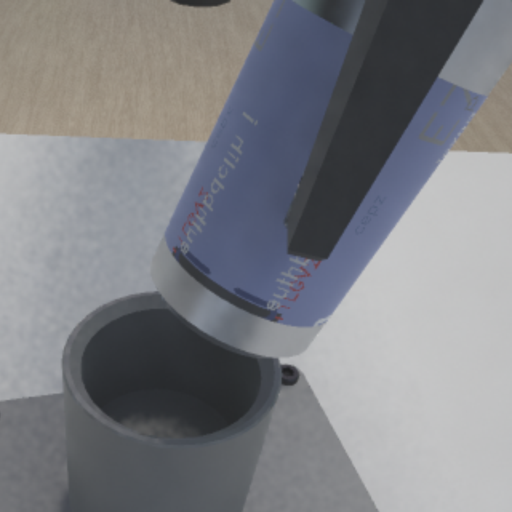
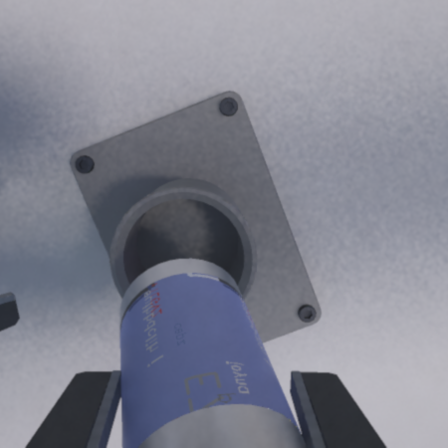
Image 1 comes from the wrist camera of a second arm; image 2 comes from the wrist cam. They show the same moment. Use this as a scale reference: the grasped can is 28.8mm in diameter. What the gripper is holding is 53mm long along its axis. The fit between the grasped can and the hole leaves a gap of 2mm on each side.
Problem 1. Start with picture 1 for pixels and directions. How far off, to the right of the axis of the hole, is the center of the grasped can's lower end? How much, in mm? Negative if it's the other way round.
8
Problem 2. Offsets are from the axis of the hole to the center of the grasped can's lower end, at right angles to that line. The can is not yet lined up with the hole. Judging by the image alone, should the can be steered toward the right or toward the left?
Toward the left
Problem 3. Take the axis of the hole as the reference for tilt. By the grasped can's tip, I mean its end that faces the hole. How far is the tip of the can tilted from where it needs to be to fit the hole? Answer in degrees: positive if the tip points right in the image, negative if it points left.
-18°
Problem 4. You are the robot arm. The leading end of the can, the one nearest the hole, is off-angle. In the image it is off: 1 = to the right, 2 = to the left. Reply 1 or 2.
2
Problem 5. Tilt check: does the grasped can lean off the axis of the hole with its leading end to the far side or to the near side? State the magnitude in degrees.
Near side, 11°
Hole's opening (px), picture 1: (171, 359)
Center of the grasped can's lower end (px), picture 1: (226, 308)
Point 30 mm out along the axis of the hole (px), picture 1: (189, 214)
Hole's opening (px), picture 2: (183, 260)
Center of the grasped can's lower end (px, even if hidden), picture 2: (180, 305)
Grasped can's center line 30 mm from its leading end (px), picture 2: (202, 407)
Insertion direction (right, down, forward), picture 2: [0.01, -0.12, 0.99]
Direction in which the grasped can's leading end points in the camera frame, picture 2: [-0.18, -0.42, 0.89]
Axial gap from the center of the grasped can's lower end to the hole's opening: 13 mm
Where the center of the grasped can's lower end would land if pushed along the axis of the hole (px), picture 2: (183, 289)
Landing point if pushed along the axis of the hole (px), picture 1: (214, 365)
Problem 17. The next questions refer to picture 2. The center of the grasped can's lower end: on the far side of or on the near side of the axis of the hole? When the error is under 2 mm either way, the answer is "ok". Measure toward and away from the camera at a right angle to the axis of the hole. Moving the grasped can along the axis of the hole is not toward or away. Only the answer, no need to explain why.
Far side
